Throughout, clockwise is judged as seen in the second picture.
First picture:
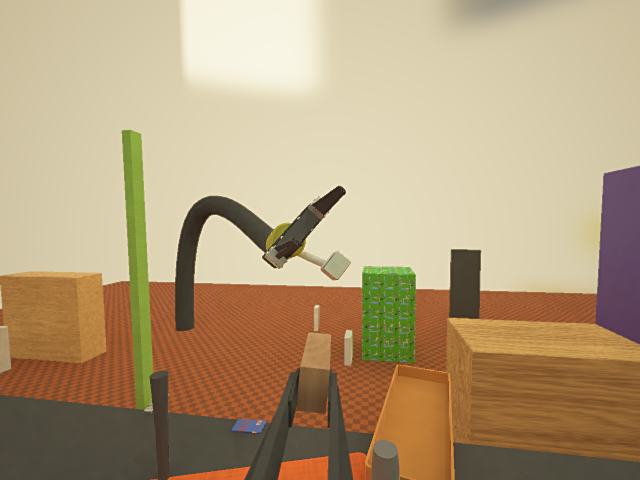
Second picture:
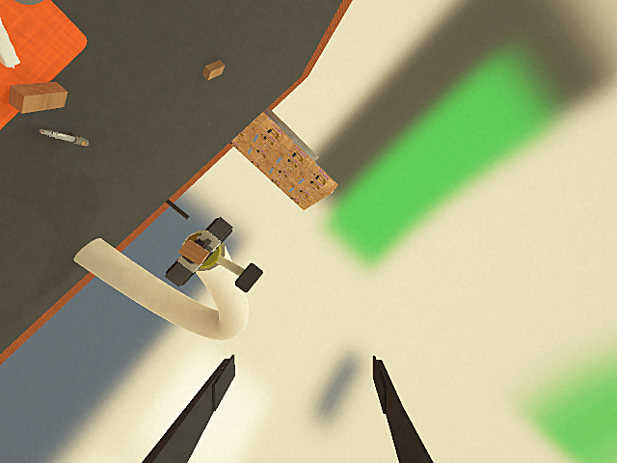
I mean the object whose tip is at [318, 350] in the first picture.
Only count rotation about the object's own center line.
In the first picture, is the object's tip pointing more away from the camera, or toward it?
away
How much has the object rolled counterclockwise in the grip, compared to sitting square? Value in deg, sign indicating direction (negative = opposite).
6
